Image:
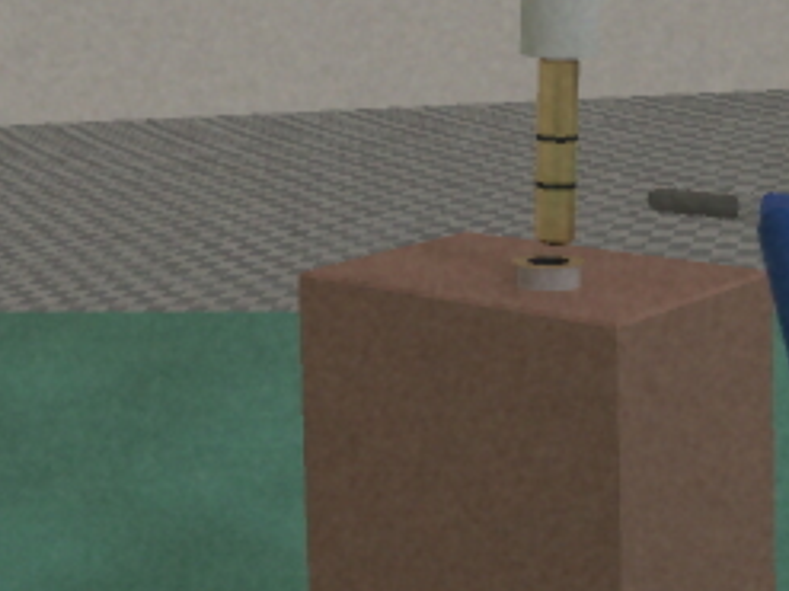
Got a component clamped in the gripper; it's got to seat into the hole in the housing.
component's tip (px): [554, 242]
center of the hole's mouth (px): [548, 261]
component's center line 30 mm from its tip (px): [558, 54]
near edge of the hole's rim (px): [548, 265]
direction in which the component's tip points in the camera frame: [0.00, 0.99, 0.12]
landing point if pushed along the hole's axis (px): [554, 256]
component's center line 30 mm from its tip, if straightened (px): [550, 53]
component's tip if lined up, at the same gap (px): [547, 246]

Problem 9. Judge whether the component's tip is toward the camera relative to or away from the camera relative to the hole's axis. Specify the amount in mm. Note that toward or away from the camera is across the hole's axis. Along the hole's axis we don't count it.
Hard to tell from this view: probably between 2 mm toward and 9 mm away. A closer look or another angle would help.
